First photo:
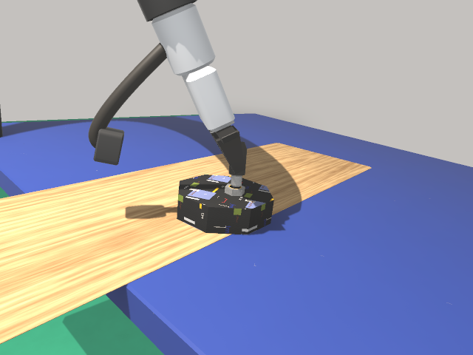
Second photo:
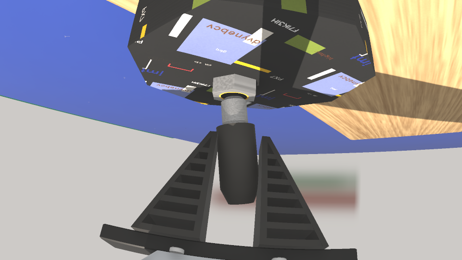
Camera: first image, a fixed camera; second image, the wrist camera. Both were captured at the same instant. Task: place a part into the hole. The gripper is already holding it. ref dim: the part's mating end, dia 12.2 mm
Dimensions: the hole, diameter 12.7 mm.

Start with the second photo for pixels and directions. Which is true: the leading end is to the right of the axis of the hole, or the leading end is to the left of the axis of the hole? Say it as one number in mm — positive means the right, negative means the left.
-0.3

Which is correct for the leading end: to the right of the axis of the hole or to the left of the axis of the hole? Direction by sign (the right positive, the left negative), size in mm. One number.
-0.3

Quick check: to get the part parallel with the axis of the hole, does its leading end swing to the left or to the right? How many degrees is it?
Right, 7°

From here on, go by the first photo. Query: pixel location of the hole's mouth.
(235, 186)

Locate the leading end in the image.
(236, 186)

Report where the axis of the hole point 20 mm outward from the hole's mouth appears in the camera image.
(237, 169)

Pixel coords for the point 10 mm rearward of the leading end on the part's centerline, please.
(236, 177)

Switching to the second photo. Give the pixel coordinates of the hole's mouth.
(233, 96)

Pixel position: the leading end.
(233, 98)

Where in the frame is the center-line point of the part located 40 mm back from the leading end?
(239, 182)

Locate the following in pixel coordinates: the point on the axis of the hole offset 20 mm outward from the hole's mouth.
(232, 138)

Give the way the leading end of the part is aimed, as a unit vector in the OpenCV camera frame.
[-0.07, -0.98, 0.18]

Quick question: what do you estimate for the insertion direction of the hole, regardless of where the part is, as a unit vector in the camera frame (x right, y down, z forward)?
[0.04, -0.98, 0.18]

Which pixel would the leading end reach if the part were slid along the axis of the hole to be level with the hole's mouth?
(233, 97)

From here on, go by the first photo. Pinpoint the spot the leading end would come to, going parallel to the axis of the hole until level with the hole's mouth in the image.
(235, 186)

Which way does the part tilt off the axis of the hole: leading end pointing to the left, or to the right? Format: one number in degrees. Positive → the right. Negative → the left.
2
